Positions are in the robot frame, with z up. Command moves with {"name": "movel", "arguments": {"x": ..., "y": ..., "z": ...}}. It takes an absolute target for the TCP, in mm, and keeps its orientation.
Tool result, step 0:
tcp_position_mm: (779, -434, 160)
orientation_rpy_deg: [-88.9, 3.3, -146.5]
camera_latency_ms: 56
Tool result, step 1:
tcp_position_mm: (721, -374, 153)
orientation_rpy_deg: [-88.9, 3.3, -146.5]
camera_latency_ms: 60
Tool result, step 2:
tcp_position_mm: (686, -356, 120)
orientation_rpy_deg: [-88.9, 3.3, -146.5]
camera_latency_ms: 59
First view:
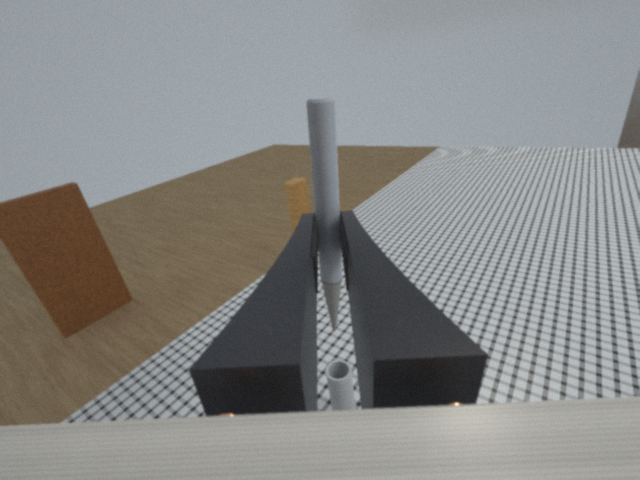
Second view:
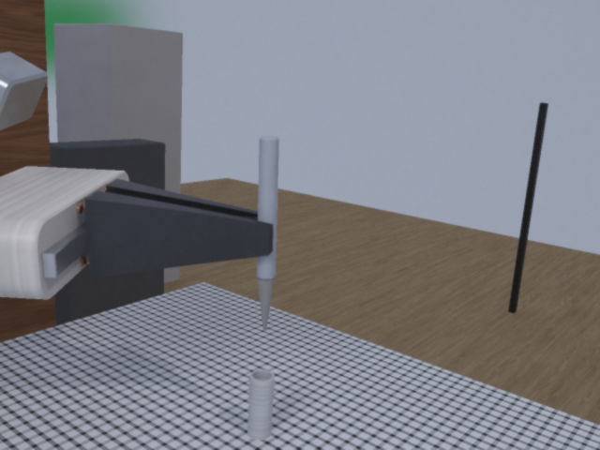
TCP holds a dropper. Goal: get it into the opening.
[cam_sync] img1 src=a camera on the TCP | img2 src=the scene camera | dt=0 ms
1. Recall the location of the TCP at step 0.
(779, -434, 160)

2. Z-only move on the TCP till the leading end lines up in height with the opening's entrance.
{"name": "movel", "arguments": {"x": 686, "y": -356, "z": 92}}

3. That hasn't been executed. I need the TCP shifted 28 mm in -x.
{"name": "movel", "arguments": {"x": 658, "y": -356, "z": 120}}
